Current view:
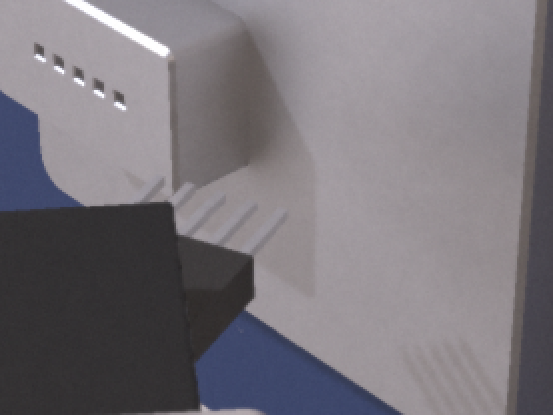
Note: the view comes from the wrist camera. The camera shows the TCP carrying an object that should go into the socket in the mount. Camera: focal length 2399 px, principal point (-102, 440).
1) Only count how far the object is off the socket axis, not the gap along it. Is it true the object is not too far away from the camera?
Yes
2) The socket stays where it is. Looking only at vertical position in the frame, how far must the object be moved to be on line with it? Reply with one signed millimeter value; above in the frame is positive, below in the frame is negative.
+12.7 mm
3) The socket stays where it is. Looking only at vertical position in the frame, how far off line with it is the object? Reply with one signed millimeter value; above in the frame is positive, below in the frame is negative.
-12.7 mm
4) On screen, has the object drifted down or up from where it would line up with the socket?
Down
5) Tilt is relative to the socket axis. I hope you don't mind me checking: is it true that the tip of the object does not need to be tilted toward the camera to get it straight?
No
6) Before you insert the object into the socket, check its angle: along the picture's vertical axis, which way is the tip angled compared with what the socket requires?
Up
